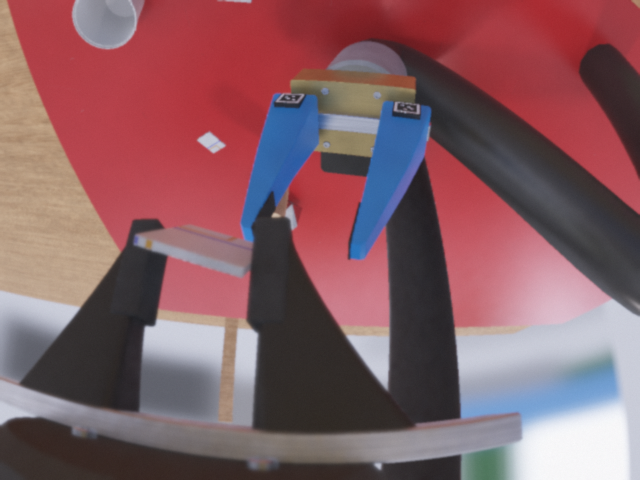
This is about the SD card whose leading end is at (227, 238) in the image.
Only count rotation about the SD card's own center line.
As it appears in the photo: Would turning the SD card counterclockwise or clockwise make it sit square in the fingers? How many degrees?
15° counterclockwise
